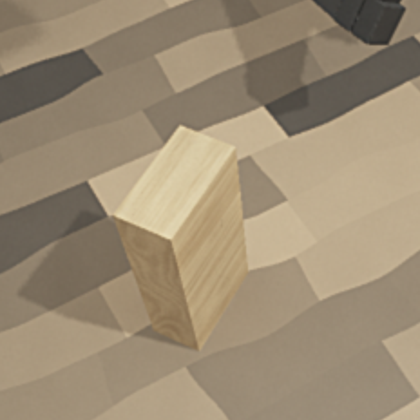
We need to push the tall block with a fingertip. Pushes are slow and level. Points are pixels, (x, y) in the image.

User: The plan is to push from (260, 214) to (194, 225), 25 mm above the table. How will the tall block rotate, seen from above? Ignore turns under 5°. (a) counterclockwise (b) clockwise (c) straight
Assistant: a

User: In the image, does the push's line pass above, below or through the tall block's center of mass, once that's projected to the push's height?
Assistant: Above it

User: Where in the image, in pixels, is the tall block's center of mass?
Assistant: (190, 247)
